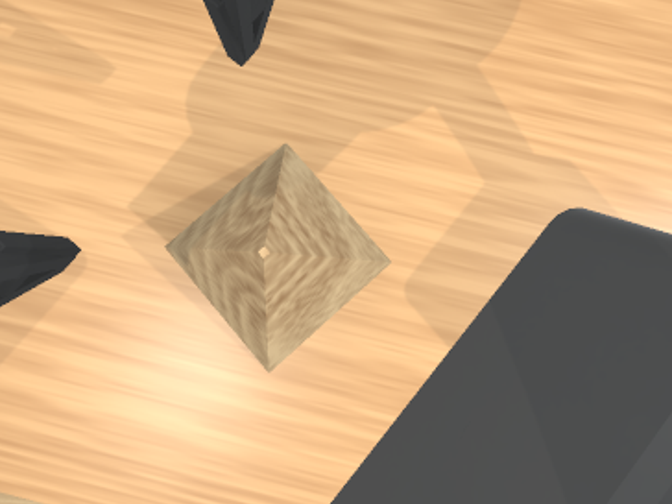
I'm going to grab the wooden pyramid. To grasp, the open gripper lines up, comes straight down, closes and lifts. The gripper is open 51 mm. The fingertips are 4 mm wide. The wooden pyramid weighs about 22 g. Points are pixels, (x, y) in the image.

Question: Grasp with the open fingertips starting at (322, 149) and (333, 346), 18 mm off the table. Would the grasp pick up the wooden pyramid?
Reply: No.
